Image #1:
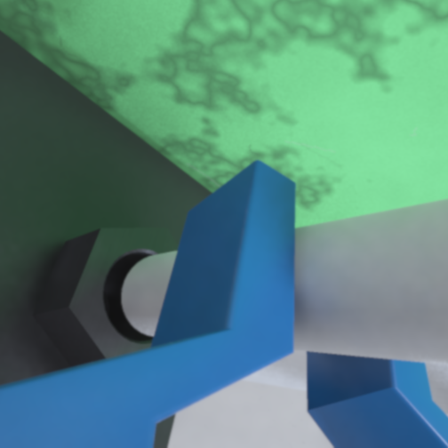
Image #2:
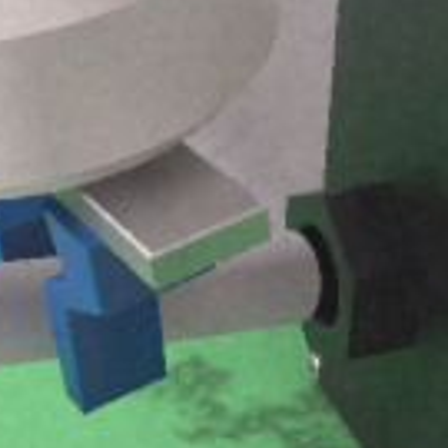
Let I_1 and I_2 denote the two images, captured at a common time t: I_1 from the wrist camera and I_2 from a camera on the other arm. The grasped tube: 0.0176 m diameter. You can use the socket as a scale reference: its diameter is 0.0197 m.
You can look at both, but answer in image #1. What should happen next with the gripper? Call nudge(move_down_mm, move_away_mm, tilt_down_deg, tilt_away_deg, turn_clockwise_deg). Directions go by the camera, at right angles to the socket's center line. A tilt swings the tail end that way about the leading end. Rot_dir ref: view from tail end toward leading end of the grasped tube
nudge(-0.7, -0.7, -4, 15, 0)
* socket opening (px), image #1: (145, 295)
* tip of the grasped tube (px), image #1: (161, 294)
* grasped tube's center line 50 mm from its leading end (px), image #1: (319, 286)
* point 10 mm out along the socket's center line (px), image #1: (175, 288)
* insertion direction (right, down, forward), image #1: [-0.81, 0.24, 0.53]
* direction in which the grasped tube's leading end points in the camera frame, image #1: [-0.66, 0.16, 0.73]
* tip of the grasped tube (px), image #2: (291, 277)
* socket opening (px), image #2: (315, 276)
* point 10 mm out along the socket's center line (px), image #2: (266, 286)
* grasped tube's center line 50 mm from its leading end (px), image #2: (54, 308)
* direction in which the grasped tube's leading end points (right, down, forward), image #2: [0.89, -0.14, 0.44]
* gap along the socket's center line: 0.45 cm
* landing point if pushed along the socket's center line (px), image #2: (313, 273)
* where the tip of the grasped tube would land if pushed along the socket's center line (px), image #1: (148, 297)
